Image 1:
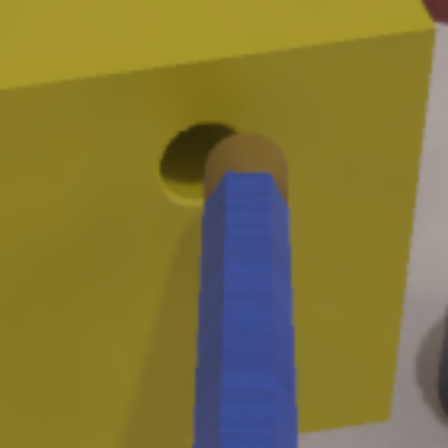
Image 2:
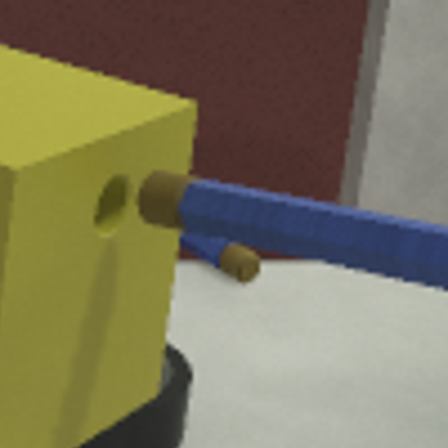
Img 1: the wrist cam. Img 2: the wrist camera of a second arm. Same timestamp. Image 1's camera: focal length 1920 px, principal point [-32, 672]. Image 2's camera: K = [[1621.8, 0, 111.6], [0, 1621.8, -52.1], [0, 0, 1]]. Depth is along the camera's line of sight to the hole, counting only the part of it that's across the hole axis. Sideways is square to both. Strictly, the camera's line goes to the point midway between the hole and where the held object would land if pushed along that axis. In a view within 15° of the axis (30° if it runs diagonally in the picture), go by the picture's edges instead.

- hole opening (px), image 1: [204, 164]
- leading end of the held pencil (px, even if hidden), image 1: [245, 167]
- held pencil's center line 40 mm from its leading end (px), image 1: [245, 371]
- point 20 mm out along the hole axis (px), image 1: [251, 285]
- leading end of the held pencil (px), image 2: [151, 196]
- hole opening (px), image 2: [113, 205]
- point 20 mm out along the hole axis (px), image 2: [233, 246]
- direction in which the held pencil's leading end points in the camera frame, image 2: [-0.70, -0.04, 0.71]
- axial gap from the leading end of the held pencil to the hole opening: 4.4 mm
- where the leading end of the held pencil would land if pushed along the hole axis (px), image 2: [126, 188]
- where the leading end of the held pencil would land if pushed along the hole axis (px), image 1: [235, 142]
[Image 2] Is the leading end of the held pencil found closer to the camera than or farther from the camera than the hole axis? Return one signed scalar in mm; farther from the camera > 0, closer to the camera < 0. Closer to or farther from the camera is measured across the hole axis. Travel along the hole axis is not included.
+2.1
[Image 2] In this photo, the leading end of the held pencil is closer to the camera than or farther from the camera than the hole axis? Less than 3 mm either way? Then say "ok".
ok
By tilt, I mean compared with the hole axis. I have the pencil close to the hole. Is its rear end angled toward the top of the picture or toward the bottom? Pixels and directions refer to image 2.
Top
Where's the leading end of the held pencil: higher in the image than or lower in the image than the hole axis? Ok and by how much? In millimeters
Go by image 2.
higher, 3.0 mm
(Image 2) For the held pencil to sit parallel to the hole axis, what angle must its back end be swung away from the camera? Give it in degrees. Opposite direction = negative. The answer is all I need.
+16.5
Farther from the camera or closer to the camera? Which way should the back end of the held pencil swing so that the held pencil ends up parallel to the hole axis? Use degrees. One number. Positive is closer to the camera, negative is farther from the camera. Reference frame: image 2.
-16.5
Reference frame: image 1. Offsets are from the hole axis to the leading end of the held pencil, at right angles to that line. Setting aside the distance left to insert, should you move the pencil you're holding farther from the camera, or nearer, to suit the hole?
Farther
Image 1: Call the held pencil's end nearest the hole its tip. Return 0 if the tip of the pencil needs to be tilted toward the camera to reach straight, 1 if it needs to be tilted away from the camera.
0
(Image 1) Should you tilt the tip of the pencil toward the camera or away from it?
toward
